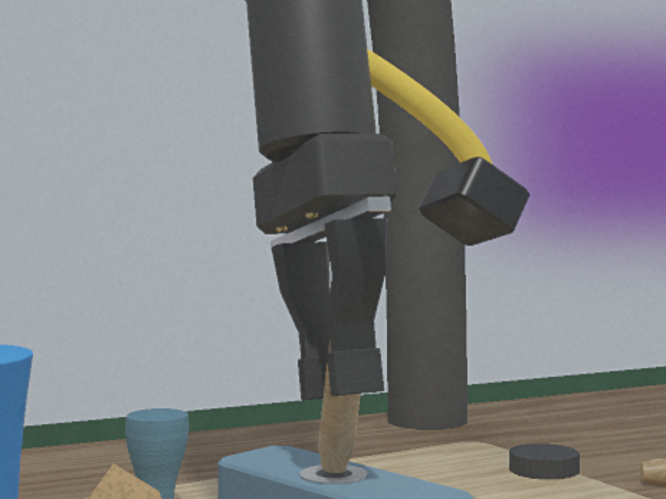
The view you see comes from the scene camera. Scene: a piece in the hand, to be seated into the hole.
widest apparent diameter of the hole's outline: 37 px
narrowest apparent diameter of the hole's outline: 10 px
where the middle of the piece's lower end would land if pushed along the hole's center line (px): [333, 473]

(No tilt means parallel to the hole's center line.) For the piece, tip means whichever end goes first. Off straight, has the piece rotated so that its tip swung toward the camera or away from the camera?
Away from the camera
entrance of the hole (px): [333, 473]

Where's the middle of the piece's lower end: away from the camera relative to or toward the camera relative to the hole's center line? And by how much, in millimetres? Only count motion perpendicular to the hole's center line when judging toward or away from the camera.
Unclear from this view: somewhere between 8.0 mm toward and 3.0 mm away. A closer look or another angle would help.
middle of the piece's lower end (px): [333, 467]
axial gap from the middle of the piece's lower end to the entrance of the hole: 2.6 mm

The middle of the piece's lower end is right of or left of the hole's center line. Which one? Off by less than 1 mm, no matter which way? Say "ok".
ok
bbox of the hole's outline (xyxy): [315, 468, 352, 478]

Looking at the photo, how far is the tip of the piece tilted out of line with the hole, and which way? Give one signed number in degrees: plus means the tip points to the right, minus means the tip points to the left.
-6°

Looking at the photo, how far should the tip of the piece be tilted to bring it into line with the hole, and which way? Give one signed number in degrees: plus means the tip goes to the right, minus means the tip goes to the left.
6°
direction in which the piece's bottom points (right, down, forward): [-0.10, 0.98, 0.19]
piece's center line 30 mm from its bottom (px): [341, 403]
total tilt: 14°
